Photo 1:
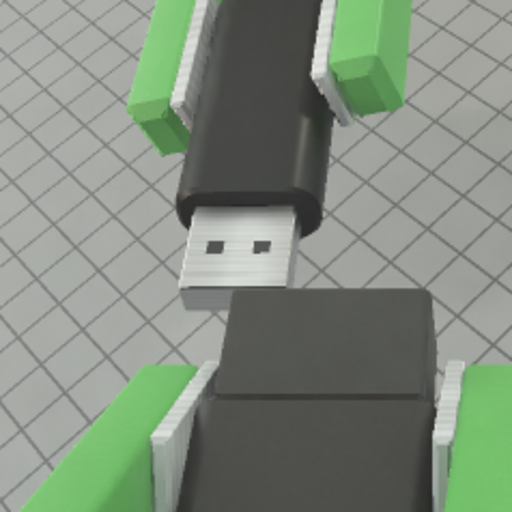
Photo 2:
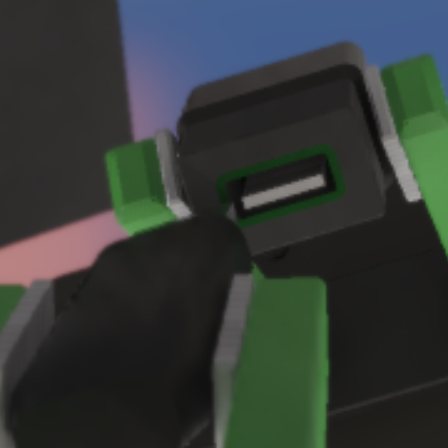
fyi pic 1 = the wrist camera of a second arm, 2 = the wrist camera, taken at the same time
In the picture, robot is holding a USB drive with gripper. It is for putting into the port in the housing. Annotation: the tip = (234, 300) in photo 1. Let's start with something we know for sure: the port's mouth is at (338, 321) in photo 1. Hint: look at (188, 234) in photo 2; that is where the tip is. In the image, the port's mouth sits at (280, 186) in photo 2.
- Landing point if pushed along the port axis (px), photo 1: (232, 312)
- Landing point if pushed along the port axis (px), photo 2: (190, 229)
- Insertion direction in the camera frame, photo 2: [0.00, -0.17, 0.99]

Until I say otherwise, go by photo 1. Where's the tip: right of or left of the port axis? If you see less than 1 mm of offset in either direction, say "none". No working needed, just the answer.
Left

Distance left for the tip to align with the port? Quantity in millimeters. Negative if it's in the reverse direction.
-12
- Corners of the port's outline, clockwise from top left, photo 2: (223, 182), (325, 151), (338, 190), (236, 221)
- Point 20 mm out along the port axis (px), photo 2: (272, 246)
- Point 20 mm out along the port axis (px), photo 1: (354, 181)
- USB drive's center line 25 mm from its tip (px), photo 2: (153, 311)

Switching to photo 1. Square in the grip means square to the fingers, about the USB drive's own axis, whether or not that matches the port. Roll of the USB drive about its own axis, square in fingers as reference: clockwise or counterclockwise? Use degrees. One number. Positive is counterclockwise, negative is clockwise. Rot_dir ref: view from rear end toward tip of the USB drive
17

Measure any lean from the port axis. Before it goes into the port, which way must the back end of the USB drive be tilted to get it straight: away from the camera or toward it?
The back end must be tilted 3° toward the camera.

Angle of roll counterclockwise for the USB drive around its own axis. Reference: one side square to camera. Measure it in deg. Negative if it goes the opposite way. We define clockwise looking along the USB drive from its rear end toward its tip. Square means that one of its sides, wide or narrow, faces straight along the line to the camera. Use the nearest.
-14
